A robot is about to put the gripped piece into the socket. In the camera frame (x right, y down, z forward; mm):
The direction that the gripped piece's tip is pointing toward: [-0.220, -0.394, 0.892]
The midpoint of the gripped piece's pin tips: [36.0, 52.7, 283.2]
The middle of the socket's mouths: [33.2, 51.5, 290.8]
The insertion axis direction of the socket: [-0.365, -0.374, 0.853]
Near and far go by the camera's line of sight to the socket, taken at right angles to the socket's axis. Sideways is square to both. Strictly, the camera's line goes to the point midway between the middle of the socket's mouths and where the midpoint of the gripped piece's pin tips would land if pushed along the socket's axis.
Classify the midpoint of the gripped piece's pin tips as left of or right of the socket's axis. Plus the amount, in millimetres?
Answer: 1.1 mm right

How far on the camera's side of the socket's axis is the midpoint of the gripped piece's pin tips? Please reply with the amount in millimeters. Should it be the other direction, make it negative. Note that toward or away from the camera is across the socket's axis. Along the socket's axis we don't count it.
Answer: 1.6

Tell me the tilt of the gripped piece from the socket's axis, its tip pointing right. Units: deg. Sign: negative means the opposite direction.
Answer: 7
